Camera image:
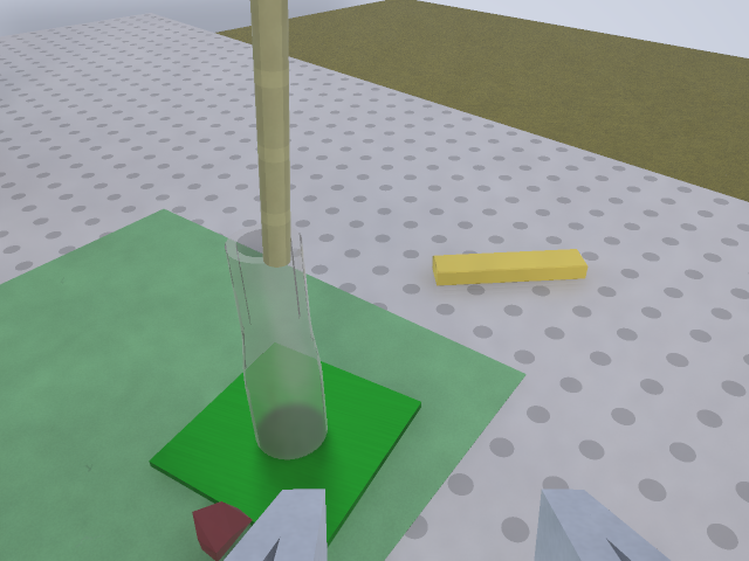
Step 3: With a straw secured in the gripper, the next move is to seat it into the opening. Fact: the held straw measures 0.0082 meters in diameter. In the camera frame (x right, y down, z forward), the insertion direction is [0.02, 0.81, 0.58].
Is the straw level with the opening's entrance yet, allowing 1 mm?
yes
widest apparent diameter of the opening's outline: 56 px
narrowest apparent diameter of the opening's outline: 28 px
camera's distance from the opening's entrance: 18.5 cm
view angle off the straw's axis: 53 degrees
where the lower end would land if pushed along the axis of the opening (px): [277, 260]
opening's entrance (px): [263, 242]
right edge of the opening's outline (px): [291, 238]
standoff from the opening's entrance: 1 mm
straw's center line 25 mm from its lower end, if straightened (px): [266, 182]
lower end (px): [277, 258]
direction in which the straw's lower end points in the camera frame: [-0.08, 0.77, 0.63]
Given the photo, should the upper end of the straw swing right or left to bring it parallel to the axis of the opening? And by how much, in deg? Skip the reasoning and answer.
5 degrees left
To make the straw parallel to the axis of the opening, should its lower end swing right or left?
right
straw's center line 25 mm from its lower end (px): [274, 185]
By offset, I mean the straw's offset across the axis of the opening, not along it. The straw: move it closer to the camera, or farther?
Farther
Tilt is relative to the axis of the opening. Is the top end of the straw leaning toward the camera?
Yes
